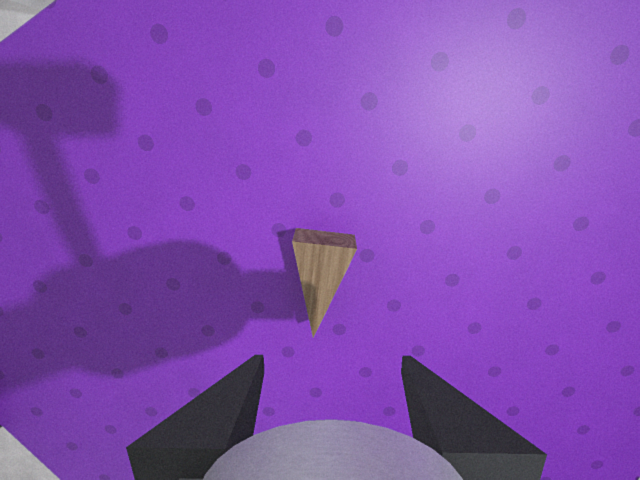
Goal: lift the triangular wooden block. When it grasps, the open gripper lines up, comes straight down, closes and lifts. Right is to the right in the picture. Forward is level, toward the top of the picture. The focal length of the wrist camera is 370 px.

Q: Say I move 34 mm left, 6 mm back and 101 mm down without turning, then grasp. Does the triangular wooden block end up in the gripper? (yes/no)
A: no
